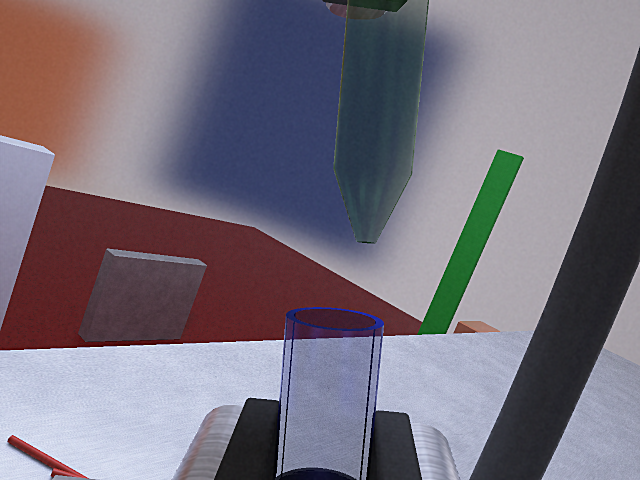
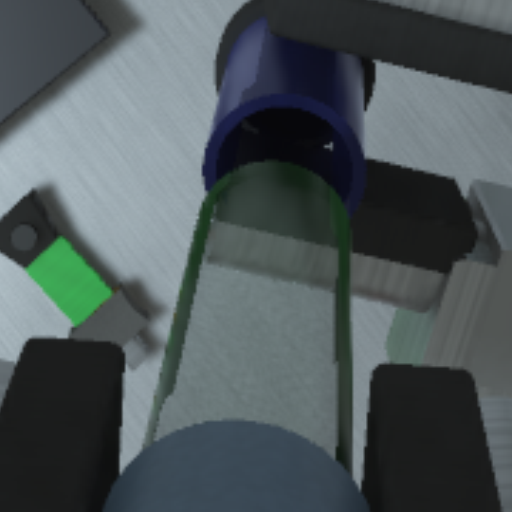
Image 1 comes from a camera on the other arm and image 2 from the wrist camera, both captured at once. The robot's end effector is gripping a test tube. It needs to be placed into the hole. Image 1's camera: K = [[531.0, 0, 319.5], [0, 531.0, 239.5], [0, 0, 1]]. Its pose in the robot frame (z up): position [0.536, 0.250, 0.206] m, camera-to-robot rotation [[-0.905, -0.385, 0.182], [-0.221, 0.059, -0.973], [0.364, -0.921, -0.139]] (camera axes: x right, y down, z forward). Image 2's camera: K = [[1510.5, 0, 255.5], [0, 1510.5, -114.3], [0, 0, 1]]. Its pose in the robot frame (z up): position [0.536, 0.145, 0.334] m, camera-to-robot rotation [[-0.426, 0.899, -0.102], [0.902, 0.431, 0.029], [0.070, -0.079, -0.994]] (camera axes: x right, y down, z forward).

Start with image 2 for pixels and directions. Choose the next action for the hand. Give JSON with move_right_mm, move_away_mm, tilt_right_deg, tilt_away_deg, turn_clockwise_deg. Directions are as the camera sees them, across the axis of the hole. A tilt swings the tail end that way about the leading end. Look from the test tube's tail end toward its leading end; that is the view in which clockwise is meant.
{"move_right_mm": 0.4, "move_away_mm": 4.2, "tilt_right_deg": 0, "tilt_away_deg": 0, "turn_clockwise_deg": 0}
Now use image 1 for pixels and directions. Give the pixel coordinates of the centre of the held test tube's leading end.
(365, 242)
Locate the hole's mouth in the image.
(334, 318)
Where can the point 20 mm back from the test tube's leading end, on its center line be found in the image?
(377, 120)
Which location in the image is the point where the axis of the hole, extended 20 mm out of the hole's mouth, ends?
(345, 198)
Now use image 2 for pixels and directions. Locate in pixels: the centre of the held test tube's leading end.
(279, 181)
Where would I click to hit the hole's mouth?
(284, 171)
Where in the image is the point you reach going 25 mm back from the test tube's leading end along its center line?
(264, 308)
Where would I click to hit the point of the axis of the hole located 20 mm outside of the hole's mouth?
(274, 257)
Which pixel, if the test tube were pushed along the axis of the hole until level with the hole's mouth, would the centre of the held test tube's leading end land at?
(284, 132)
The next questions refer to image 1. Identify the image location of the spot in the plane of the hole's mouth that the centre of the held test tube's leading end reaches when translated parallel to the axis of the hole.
(358, 318)
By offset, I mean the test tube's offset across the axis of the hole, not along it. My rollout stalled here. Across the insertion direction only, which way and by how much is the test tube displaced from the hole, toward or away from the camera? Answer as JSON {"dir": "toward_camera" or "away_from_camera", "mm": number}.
{"dir": "away_from_camera", "mm": 1.2}
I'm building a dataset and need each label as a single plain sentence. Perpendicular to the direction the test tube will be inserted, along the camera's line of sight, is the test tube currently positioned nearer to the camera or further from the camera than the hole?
It is positioned further from the camera.
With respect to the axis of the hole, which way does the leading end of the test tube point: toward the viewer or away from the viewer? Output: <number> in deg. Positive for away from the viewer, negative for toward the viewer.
0
